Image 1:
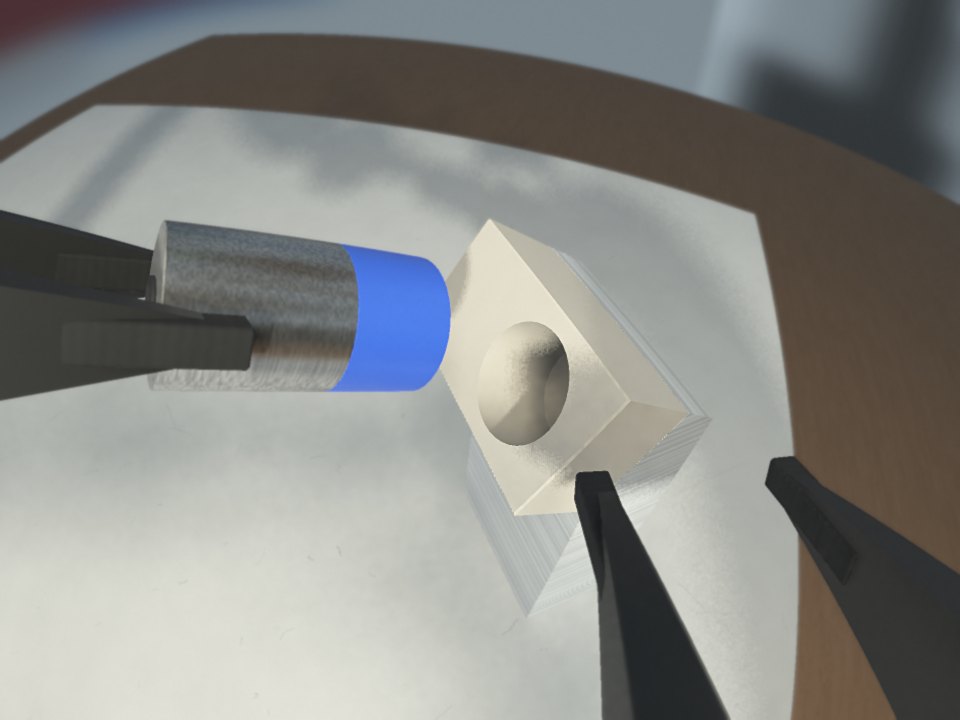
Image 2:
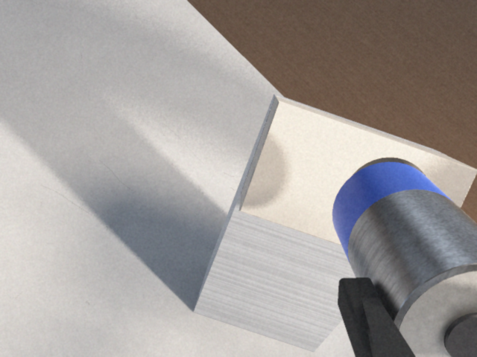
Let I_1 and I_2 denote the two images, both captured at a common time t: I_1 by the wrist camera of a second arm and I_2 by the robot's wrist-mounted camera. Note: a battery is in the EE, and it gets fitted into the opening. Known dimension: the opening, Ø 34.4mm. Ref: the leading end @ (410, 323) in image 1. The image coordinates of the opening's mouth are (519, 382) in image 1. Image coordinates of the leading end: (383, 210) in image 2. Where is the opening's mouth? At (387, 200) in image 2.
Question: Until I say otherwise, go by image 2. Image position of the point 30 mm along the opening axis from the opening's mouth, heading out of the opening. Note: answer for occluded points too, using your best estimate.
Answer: (410, 225)
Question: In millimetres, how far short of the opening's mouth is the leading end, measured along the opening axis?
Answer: 33.6 mm
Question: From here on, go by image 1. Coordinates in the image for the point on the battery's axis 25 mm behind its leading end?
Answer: (316, 316)
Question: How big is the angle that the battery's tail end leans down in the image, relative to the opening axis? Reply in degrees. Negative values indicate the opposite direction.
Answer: 8
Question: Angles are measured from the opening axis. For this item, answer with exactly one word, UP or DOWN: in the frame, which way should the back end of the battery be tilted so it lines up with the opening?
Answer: UP
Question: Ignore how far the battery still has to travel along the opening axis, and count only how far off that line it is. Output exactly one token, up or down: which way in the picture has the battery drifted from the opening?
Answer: up
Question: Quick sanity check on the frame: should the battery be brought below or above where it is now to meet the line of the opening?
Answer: Below
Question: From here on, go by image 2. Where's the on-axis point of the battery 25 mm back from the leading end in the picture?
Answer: (410, 248)
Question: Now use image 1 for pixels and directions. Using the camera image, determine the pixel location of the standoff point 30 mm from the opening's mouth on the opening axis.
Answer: (432, 364)
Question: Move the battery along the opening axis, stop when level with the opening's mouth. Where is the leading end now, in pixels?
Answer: (507, 349)
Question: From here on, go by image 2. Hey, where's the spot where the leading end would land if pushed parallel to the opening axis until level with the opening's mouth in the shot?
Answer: (361, 186)
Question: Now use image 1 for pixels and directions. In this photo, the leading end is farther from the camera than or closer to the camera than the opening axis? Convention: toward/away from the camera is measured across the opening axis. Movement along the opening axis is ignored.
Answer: Farther
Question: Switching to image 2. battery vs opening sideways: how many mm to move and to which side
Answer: 9.9 mm, right
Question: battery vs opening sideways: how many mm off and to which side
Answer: 9.9 mm, left
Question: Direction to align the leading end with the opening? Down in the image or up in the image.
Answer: Down
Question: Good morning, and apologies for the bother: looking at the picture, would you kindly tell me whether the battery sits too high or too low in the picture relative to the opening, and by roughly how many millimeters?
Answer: Too high, by 5.8 mm
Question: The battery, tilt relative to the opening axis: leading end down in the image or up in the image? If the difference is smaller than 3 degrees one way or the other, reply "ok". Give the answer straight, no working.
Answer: Up
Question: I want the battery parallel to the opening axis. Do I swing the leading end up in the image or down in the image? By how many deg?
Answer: 8 degrees down
